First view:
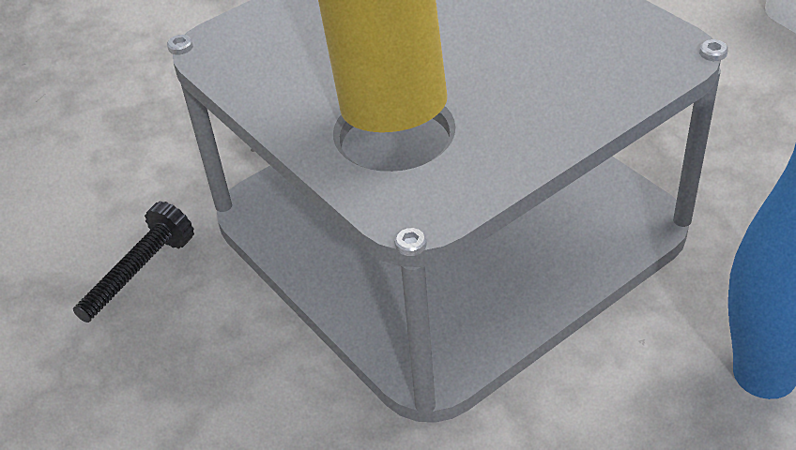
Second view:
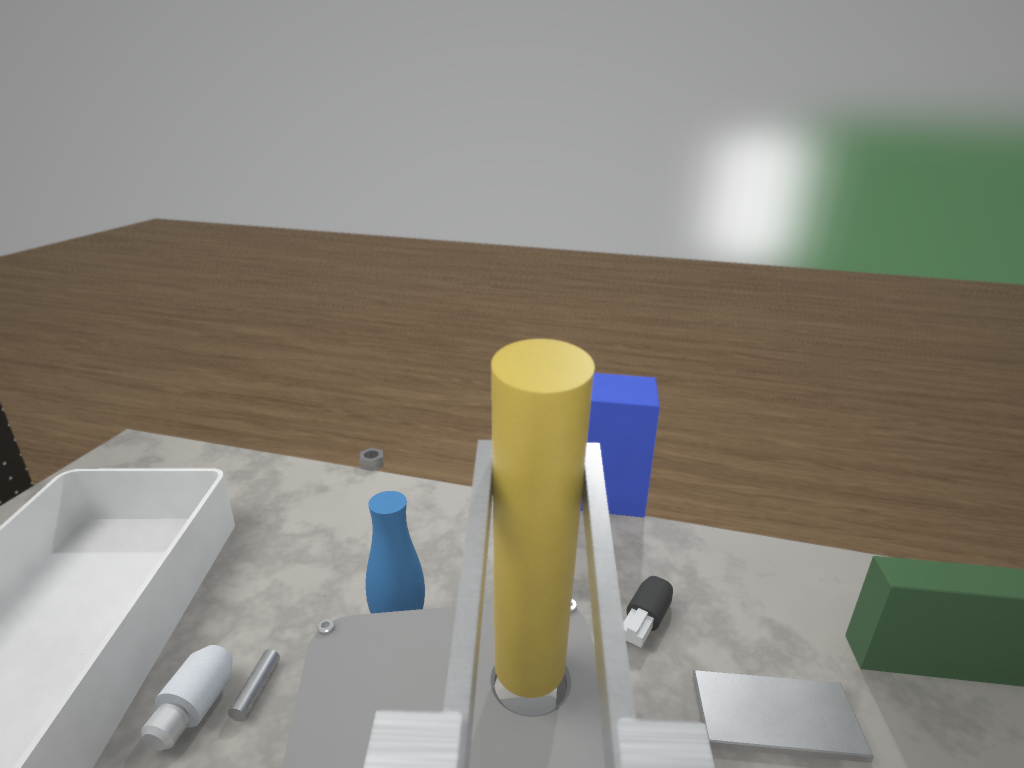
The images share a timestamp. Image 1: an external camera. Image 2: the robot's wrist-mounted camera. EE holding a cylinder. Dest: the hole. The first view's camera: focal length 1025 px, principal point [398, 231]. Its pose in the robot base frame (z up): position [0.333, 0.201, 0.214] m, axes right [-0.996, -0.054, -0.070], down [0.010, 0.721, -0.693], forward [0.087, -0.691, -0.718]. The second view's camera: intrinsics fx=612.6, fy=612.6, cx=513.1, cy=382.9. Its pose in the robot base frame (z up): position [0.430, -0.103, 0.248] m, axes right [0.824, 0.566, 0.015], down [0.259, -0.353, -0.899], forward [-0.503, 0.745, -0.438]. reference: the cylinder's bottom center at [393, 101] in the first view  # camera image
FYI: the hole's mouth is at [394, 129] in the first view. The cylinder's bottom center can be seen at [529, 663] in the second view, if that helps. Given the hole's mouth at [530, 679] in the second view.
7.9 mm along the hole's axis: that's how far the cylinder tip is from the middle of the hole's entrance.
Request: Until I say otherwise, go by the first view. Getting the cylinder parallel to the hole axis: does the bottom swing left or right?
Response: Left

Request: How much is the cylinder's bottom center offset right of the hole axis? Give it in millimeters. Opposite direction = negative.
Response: 0.5

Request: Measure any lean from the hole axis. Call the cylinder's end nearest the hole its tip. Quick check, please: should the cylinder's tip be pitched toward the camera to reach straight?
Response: No

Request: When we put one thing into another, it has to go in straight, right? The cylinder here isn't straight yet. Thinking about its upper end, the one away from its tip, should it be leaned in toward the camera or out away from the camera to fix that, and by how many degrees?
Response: In toward the camera, 7 degrees.
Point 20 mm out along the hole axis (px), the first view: [387, 58]
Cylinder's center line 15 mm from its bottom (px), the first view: [384, 42]
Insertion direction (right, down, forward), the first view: [0.07, 0.69, 0.72]
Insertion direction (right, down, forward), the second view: [-0.02, 0.90, 0.44]
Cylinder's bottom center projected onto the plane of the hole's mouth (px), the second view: [529, 679]
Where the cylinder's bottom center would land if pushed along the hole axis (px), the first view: [396, 128]
